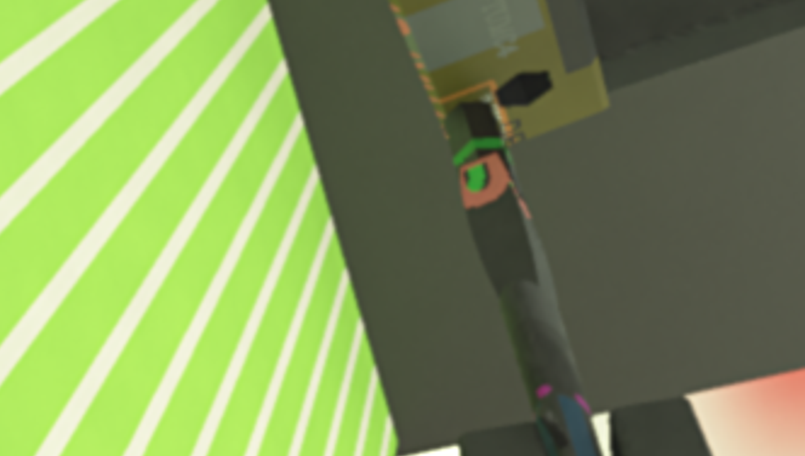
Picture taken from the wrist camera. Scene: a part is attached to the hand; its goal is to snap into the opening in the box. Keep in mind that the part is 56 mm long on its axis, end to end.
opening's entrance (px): (523, 89)

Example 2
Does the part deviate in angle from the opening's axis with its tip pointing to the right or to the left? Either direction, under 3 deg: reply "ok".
ok
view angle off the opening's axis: 58.4 deg

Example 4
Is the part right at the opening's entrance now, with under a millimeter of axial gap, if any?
yes

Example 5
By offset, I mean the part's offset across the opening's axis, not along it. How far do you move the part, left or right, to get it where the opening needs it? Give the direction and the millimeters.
5.1 mm right

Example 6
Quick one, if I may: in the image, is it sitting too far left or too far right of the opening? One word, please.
left

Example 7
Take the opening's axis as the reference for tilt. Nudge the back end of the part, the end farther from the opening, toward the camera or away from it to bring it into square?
Away from it

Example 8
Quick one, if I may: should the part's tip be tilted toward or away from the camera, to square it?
Toward
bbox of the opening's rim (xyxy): [496, 71, 551, 106]
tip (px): (469, 118)
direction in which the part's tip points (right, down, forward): [-0.19, -0.80, 0.57]
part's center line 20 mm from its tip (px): (527, 303)
